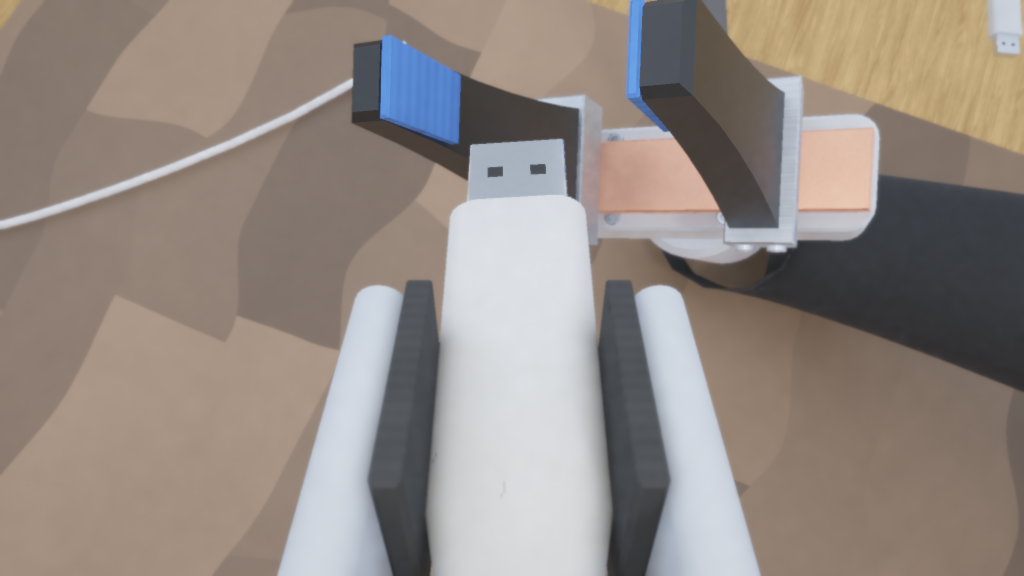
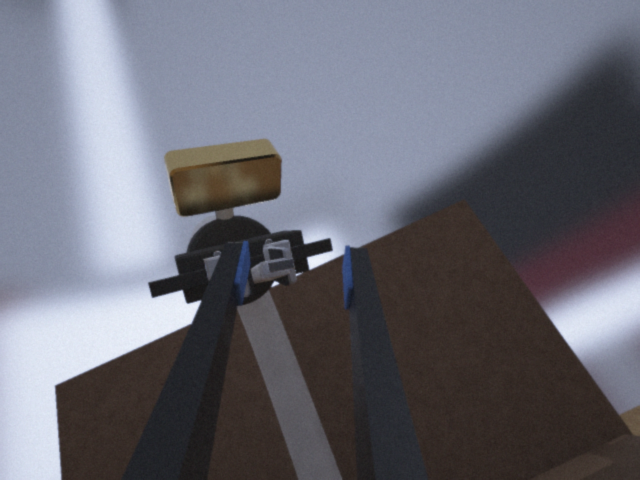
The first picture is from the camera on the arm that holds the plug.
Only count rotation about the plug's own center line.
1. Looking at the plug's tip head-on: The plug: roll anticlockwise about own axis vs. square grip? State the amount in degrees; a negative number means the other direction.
-4
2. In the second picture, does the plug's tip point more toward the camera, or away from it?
Toward
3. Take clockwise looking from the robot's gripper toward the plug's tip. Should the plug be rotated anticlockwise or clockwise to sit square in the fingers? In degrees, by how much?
4° clockwise
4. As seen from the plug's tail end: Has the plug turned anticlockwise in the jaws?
Yes
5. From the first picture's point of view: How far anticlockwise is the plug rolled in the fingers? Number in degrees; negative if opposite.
4
